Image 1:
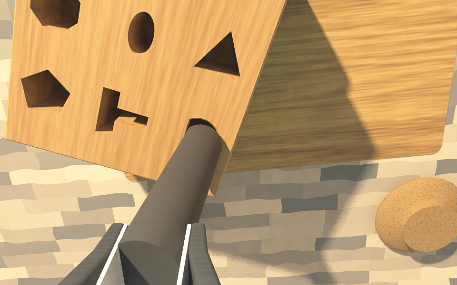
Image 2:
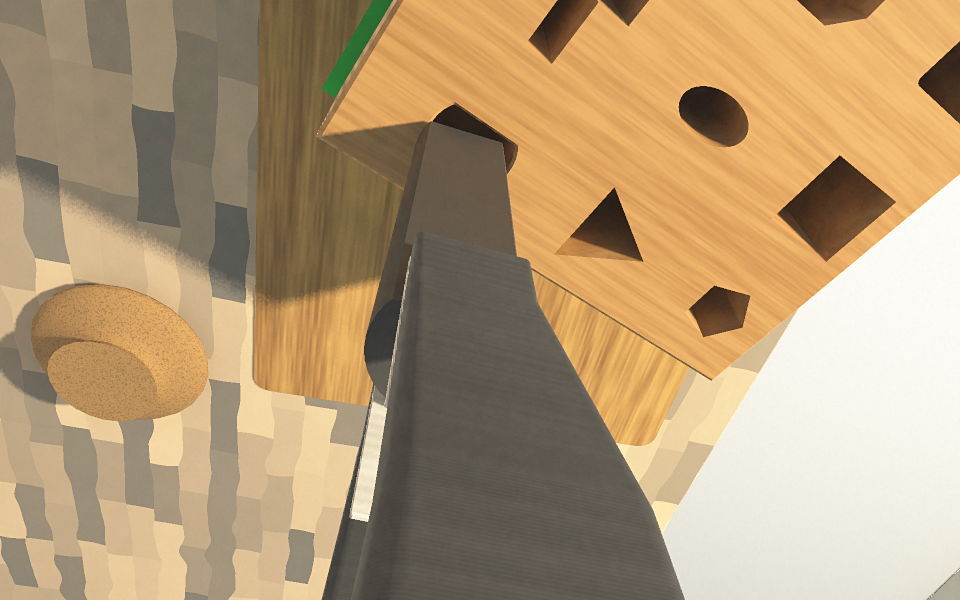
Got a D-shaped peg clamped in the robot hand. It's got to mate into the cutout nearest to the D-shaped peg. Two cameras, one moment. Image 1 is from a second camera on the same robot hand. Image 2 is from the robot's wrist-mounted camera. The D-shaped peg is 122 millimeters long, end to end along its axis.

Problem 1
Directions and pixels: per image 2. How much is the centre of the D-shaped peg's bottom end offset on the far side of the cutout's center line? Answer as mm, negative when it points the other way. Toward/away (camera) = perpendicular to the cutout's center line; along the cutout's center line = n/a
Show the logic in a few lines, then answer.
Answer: Image 2: tip at (459, 156), cutout at (470, 146)
Image 1: tip at (201, 143), cutout at (197, 138)
Let g be the gap along the axis, d the offset away from image 2's camera, and s the offset to the right in image 2
s ≈ -3.4 mm
In image 2 it looks 3.3 mm out along the axis: 0.39 g + 0.92 d + 0.02 s = 3.3
In image 1 it looks 2.9 mm out along the axis: 0.39 g - 0.41 d - 0.83 s = 2.9
Solving: g = 2.8 mm, d = 2.5 mm
Answer: 2.5
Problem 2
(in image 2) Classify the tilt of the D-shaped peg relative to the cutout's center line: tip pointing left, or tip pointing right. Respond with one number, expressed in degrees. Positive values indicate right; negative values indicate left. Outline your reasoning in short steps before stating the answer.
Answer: Tip at (459, 156)
50 mm back along its center line: (455, 211)
If it were straight, that would be at (452, 230)
The difference has a component of 1.6 px right
At about 3.67 px/mm, that's 1.6 / 3.67 = 0.4 mm
Its rear end leans asin(0.4 / 50) = 0° that way
Answer: 0
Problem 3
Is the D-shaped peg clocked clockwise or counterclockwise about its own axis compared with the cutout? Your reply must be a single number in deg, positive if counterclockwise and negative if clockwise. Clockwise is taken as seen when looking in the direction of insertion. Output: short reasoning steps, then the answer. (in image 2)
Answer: Across its tip, its midline runs from (416, 143) to (501, 168)
Matched to the cutout, that would run from (421, 130) to (495, 180)
So it's rolled about 18° counterclockwise
Answer: 18
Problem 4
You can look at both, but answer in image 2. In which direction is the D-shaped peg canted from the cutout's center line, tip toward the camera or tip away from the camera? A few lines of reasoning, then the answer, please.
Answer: If it were straight, the D-shaped peg would be seen about 24° from end-on
It's seen about 17° from end-on
Its rear end leans 24 - 17 = 7° toward the camera, so its tip points away from the camera
Answer: away
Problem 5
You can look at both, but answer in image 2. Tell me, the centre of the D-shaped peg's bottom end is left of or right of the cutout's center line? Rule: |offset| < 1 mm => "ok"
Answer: left
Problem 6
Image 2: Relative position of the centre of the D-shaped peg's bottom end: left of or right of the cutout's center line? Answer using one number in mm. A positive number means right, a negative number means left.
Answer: -3.4
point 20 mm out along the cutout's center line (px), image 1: (194, 150)
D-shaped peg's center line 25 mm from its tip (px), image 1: (194, 159)
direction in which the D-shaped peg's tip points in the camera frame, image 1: [0.12, -0.40, 0.91]
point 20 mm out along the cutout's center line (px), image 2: (468, 171)
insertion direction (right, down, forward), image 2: [0.01, -0.57, 0.82]
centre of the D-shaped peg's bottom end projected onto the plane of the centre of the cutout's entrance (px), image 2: (459, 152)
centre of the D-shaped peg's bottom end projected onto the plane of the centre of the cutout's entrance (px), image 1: (201, 142)
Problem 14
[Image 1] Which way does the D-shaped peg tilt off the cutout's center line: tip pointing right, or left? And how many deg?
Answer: 6 deg right
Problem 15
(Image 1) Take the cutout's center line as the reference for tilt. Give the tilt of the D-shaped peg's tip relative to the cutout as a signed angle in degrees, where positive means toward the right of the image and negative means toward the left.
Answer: +6°
